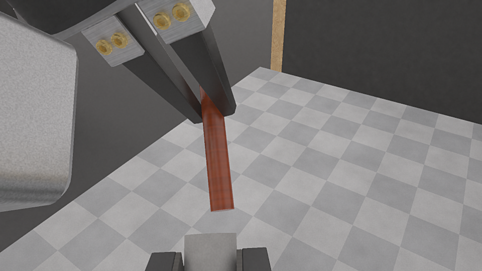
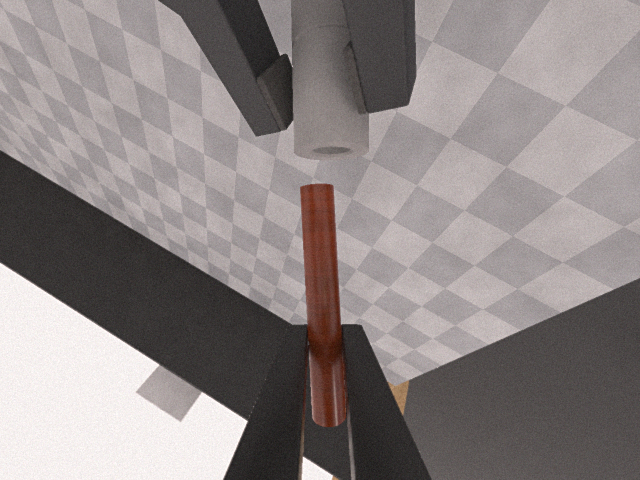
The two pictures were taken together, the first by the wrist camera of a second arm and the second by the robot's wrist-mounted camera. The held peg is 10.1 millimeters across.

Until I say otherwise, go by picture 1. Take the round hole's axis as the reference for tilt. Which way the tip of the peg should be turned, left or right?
It should be turned to the left.
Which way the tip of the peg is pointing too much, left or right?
It points too much to the right.
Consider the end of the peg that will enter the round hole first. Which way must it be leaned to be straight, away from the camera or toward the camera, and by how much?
Toward the camera, 2°
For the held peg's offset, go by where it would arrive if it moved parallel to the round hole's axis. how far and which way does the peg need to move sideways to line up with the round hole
5.2 mm left
